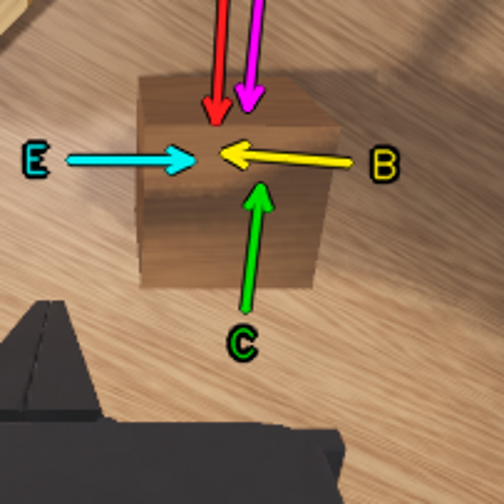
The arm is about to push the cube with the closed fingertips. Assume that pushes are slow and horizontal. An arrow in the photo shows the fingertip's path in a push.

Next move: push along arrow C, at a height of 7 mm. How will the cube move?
It slides, and turns counterclockwise by about 15° (seen from above).
